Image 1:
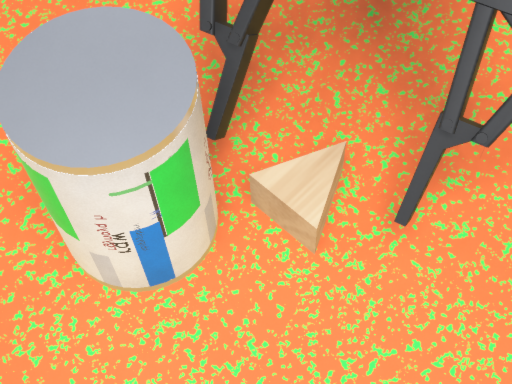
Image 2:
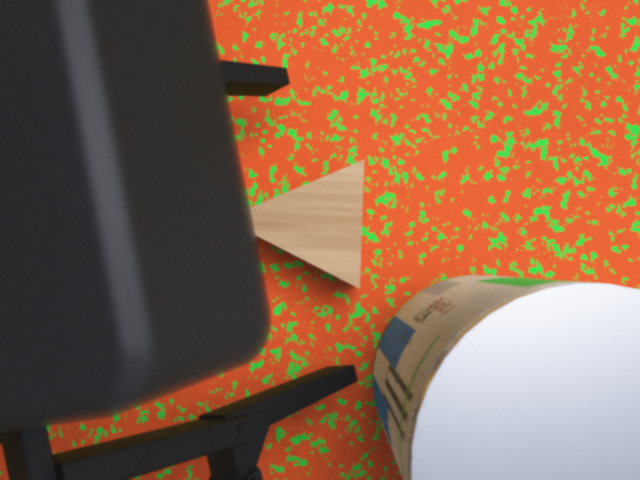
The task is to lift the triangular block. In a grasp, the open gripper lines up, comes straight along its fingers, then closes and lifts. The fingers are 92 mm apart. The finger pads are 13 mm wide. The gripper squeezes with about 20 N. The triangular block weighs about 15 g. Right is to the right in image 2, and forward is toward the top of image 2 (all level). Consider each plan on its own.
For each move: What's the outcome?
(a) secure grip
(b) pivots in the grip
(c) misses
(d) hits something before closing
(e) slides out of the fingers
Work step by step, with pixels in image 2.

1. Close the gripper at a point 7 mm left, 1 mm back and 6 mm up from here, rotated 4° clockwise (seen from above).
Open fingertips: (264, 87) and (310, 373)
Their height above the table: 31 mm
Way in: clear.
The fingers overlap it by 1 mm from their tips.
They meet a corner or a slope.
That's too steep for friction to hold.
Answer: e

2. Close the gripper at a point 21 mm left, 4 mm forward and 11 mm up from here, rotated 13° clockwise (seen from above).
Open fingertips: (239, 63) and (239, 359)
Their height above the table: 36 mm
Way in: clear.
Between the pads: nothing. They close 7 mm short of it.
Answer: c

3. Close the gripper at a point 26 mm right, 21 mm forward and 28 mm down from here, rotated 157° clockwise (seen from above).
Open fingertips: (305, 74) and (454, 276)
Their height above the table: -3 mm
Way in: a finger hits the can at (490, 276).
Answer: d
